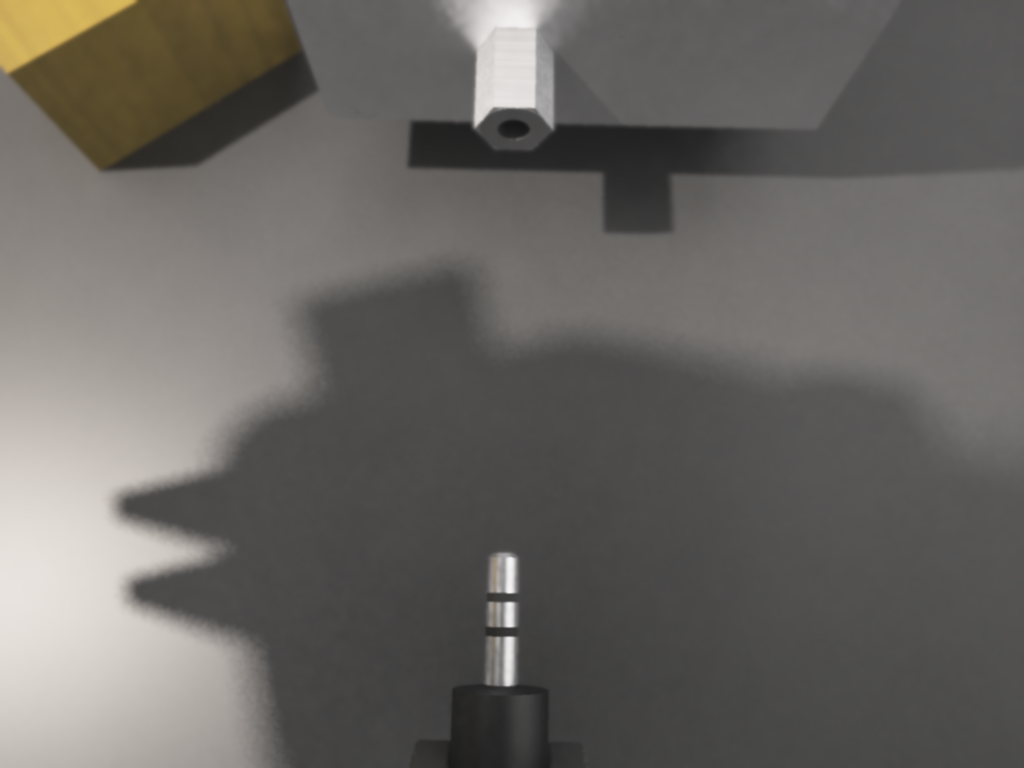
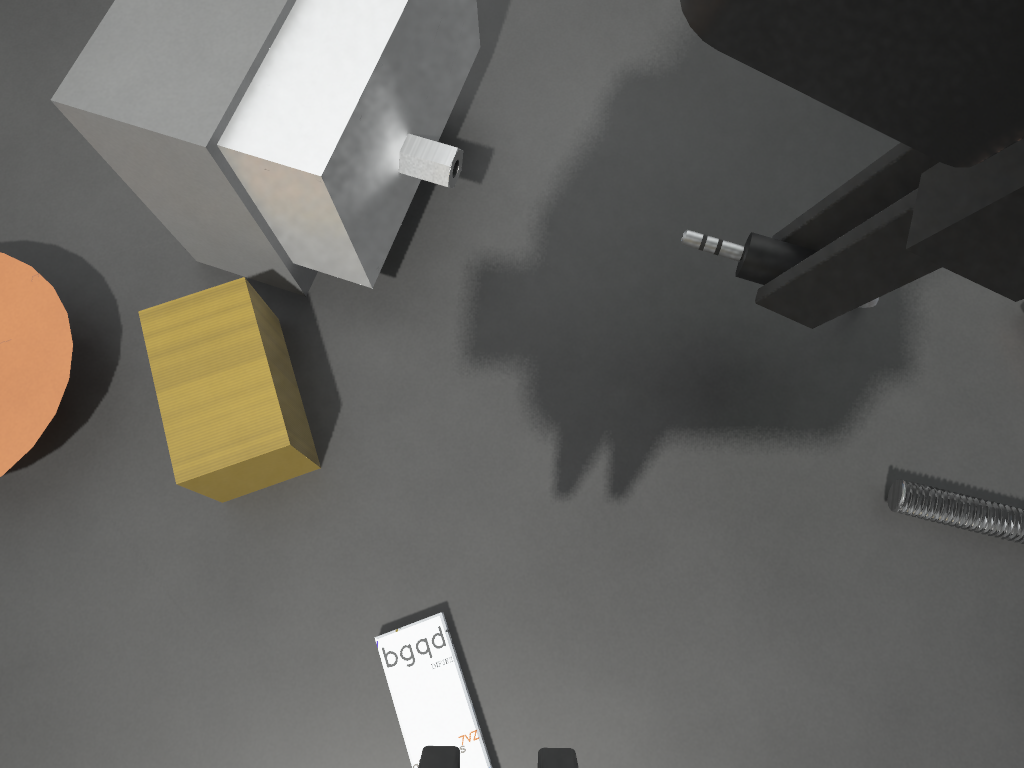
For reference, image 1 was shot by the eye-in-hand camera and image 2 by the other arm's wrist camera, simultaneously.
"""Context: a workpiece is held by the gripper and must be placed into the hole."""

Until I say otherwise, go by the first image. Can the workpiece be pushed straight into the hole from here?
Yes. It's lined up and straight, so push it straight in.
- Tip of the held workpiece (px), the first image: [503, 553]
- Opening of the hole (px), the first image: [513, 129]
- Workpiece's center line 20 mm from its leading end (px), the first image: [499, 751]
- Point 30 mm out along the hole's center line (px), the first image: [509, 343]
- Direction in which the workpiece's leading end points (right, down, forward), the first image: [0.02, -0.96, 0.28]
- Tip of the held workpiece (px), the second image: [682, 236]
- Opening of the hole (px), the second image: [455, 168]
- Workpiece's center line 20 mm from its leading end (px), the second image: [770, 262]
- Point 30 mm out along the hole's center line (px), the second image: [578, 204]
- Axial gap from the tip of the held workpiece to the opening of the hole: 54.6 mm
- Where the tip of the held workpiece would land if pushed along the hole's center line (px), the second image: [455, 169]
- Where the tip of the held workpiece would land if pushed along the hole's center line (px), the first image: [512, 130]
